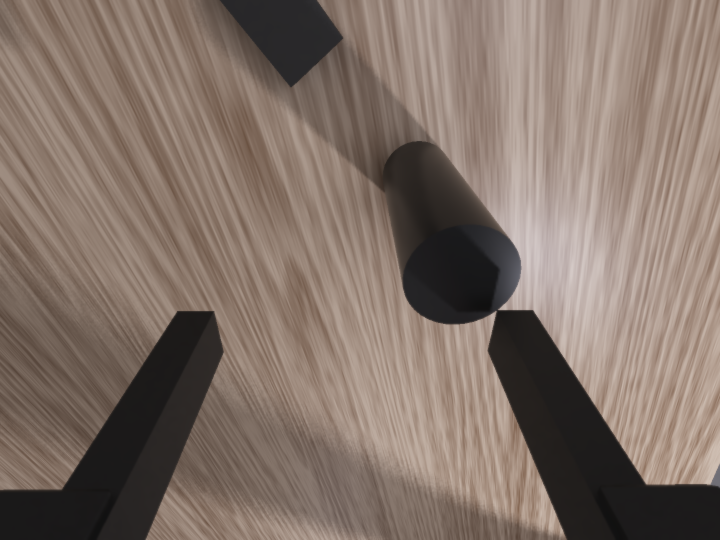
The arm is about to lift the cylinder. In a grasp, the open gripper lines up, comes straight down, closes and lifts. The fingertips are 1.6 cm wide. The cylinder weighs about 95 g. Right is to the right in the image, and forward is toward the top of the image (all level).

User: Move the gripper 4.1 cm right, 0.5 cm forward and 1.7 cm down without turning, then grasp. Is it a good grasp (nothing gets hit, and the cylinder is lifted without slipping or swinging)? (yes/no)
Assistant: yes

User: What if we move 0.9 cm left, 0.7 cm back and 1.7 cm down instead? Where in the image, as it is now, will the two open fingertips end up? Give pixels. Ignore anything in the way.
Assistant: (213, 313) and (447, 312)

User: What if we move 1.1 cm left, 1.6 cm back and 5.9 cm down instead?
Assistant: (242, 273) and (422, 273)

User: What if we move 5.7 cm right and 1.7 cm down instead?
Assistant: (402, 296) and (641, 295)

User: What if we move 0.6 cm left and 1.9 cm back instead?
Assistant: (213, 373) and (463, 372)
